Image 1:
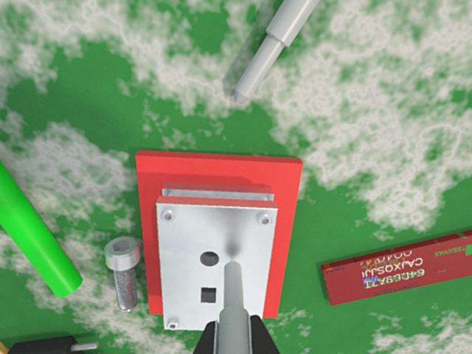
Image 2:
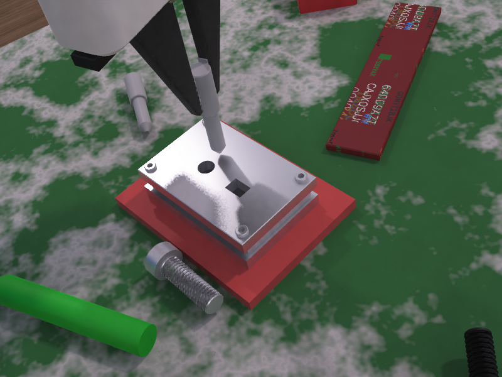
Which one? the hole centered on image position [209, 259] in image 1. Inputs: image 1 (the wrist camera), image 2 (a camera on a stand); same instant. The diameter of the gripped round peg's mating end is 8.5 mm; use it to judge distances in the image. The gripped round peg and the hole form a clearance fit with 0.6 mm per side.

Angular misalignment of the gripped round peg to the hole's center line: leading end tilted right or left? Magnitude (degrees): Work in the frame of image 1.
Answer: 1° left

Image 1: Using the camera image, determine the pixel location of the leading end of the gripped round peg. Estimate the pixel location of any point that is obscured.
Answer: [232, 261]

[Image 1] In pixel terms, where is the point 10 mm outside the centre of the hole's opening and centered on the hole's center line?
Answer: [208, 273]

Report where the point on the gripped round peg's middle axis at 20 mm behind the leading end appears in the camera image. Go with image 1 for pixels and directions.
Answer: [233, 292]

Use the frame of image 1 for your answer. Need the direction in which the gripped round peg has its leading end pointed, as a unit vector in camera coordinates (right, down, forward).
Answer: [-0.02, -0.44, 0.90]

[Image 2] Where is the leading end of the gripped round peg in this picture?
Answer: [219, 152]

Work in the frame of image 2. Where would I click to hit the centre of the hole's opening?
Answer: [206, 167]

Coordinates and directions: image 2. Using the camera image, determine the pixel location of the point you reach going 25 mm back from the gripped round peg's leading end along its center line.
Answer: [211, 118]

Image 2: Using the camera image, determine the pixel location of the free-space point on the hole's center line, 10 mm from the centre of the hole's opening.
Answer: [202, 154]

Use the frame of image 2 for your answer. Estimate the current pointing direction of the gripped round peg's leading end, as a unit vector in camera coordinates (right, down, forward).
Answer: [0.14, 0.66, 0.74]

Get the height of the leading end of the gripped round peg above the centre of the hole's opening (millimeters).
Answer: 1.6

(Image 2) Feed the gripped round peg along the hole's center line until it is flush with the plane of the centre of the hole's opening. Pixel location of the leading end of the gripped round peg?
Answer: [220, 154]

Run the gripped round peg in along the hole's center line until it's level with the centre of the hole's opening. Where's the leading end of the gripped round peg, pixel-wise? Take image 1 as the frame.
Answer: [232, 258]
